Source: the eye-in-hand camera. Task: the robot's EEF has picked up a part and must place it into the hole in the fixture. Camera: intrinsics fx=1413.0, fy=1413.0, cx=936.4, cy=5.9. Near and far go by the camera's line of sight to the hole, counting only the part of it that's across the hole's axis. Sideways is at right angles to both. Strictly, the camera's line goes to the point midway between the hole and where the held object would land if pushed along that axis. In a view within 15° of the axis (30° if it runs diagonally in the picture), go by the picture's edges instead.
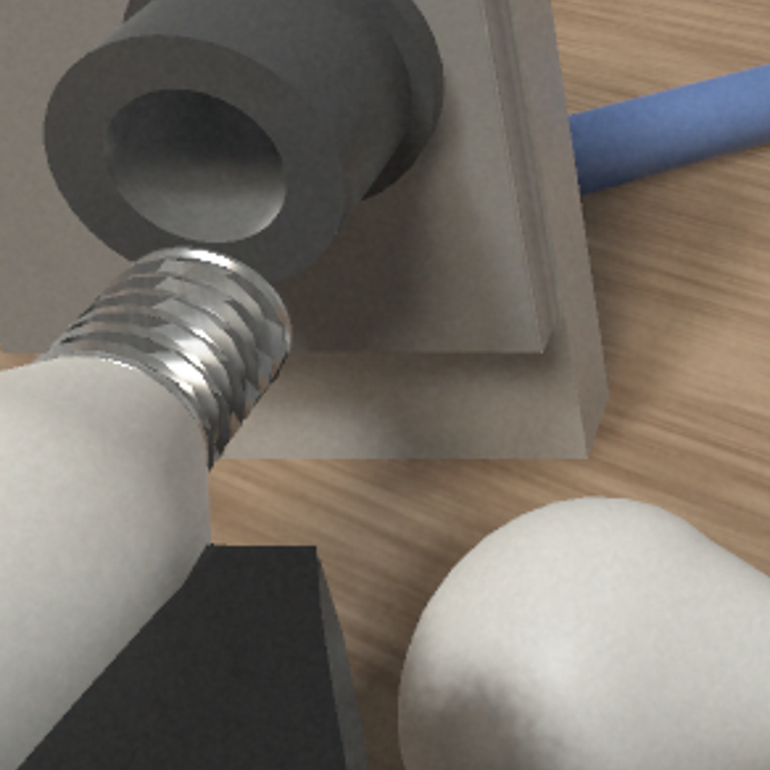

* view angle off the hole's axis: 42 deg
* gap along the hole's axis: 9 mm
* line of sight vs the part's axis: 44 deg
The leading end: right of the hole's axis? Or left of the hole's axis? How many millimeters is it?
right, 8 mm
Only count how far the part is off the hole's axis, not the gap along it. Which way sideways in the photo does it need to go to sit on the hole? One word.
left
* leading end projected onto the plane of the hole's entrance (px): (261, 246)
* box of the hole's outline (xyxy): [105, 89, 286, 241]
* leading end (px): (205, 318)
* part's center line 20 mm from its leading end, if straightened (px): (52, 515)
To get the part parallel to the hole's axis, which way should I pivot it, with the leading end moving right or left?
left
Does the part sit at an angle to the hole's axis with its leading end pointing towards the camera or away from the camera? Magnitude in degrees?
away, 2 deg
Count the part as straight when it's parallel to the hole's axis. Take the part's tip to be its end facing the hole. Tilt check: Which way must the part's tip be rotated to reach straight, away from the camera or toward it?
The tip must be rotated 2° toward the camera.
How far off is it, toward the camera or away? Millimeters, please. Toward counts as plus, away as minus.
-3 mm
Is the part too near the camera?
No
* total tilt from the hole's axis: 2 deg
